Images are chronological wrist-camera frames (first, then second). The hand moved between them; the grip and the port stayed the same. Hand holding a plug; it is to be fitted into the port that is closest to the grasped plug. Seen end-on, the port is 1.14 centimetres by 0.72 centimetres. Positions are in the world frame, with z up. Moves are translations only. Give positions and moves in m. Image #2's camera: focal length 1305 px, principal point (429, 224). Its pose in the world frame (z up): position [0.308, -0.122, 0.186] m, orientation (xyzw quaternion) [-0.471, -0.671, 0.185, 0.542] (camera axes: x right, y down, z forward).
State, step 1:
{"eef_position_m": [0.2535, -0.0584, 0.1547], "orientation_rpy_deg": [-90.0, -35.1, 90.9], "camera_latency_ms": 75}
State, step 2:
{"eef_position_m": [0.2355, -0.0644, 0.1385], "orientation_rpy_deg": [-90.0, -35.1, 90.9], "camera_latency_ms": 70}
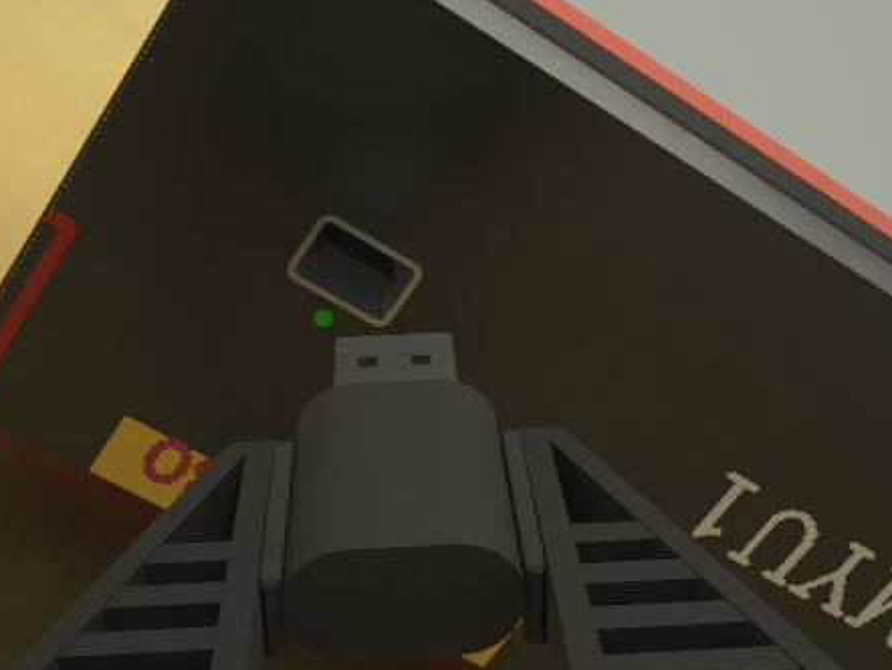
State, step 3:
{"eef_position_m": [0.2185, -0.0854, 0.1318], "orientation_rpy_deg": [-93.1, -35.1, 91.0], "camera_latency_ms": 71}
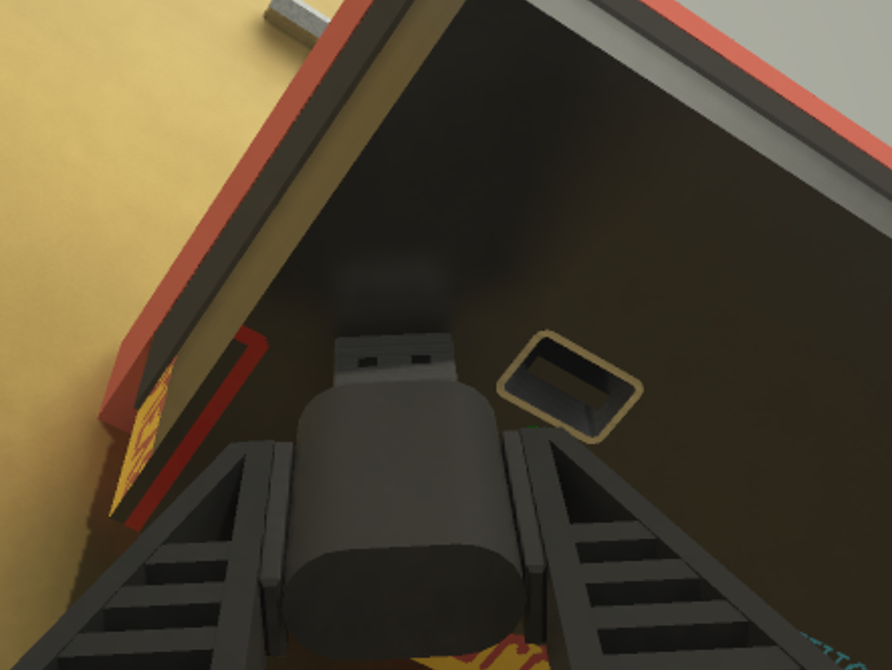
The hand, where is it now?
[0.2185, -0.0854, 0.1318]
